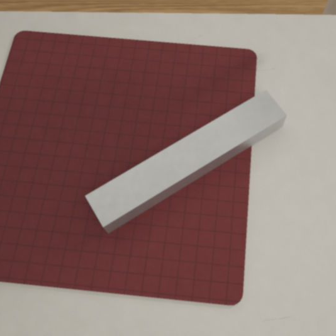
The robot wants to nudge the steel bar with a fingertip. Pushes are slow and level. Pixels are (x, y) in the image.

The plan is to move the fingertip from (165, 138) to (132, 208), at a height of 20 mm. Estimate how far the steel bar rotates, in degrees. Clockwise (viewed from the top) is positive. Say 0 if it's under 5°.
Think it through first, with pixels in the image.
In the image, it goes mostly down.
The center of mass is at (190, 159).
The push's line passes left of the center of mass.
Pushing down, left of the center of mass, turns it counterclockwise.
Answer: -16
